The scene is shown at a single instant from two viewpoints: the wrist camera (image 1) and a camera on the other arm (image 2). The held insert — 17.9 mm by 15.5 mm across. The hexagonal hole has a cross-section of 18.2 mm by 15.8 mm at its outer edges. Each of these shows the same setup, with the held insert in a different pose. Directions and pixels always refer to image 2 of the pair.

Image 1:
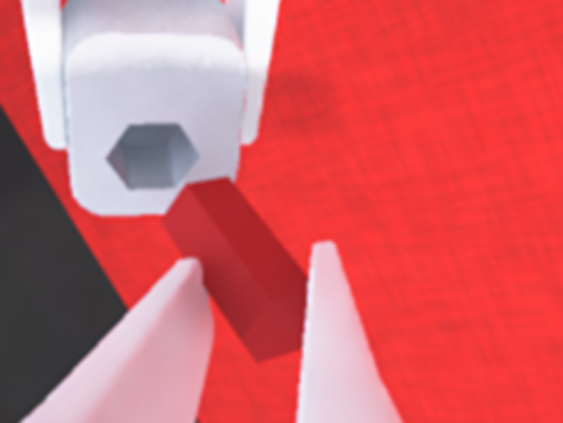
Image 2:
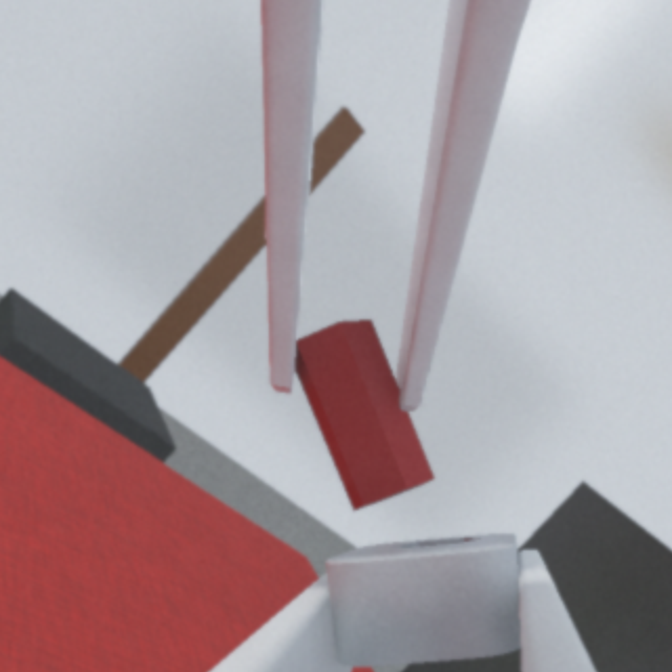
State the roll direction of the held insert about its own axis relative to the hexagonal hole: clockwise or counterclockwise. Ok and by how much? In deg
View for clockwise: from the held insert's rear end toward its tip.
3° clockwise

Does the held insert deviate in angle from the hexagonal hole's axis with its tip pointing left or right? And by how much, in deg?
16° right

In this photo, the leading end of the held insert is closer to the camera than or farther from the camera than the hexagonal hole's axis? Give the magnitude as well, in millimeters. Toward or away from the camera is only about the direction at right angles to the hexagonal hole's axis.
7.0 mm farther

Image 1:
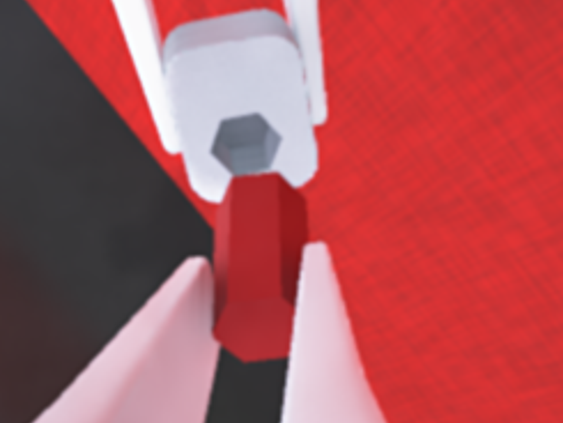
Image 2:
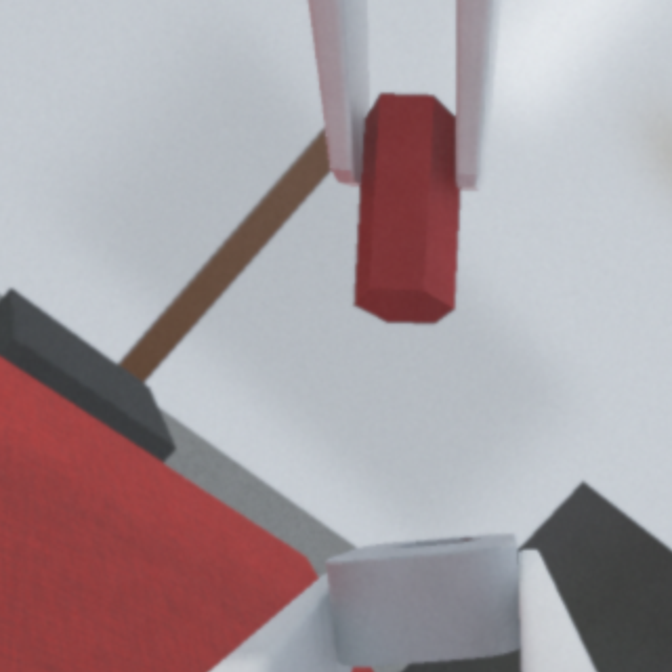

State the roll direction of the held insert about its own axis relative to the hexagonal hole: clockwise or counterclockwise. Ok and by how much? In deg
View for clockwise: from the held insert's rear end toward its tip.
0°

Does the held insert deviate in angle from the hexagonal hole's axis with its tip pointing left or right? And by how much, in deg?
9° left

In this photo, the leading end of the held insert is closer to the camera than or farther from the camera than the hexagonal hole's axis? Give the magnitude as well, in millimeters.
8.2 mm closer
